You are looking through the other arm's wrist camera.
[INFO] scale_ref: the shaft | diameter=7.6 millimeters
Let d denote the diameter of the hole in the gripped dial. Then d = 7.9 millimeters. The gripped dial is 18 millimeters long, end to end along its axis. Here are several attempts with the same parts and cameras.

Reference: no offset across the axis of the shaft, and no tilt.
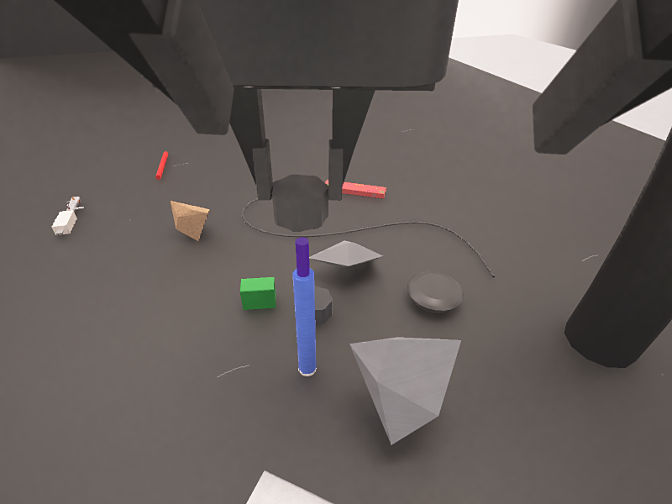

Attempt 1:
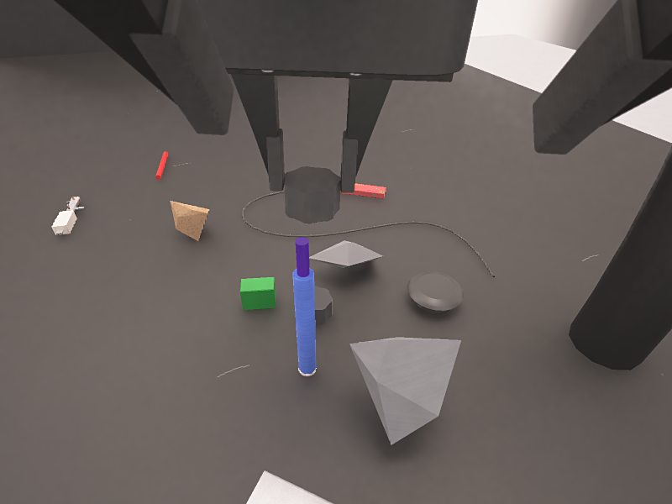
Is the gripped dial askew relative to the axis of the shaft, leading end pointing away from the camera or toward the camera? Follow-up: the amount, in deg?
Toward, 1 degree
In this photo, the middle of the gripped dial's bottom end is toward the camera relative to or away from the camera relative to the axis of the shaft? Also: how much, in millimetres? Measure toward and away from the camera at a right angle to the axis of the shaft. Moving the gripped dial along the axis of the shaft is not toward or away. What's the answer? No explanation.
Away, 0.3 mm
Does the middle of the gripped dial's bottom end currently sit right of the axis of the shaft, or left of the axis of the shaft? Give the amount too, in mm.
Right, 5.9 mm
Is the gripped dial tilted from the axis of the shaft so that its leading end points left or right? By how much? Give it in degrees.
Left, 1 degree
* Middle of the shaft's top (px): (302, 241)
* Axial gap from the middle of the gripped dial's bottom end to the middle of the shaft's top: 21.0 mm

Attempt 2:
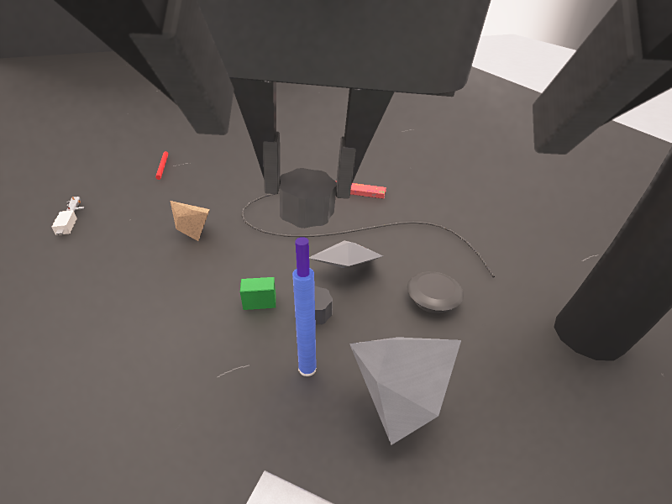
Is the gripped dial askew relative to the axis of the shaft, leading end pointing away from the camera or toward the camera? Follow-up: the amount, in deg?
Away, 3 degrees
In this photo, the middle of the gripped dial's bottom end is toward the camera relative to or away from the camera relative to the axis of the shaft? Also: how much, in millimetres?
Toward, 0.8 mm
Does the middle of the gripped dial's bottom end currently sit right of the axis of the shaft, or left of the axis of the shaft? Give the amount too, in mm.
Right, 2.9 mm
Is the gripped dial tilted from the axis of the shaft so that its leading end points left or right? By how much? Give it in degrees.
Left, 4 degrees
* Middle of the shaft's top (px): (302, 241)
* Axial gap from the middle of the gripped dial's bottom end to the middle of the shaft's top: 20.2 mm

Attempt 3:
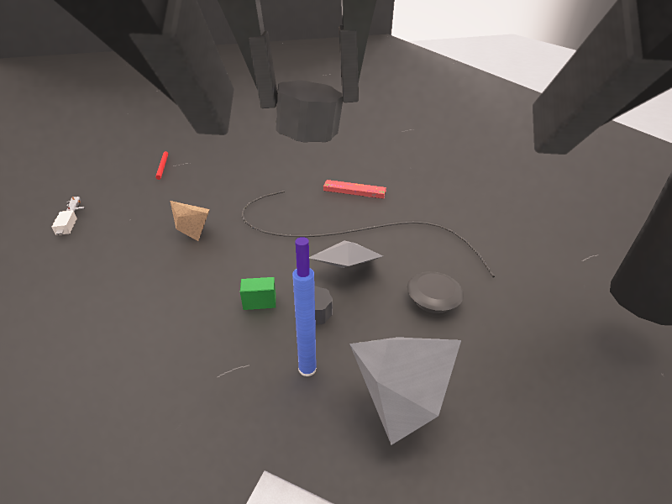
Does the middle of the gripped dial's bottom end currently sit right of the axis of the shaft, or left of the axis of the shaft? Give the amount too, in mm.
Right, 4.2 mm
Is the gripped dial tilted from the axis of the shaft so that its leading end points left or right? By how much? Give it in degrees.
Left, 7 degrees
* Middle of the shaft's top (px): (302, 241)
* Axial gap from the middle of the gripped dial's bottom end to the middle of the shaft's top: 64.6 mm
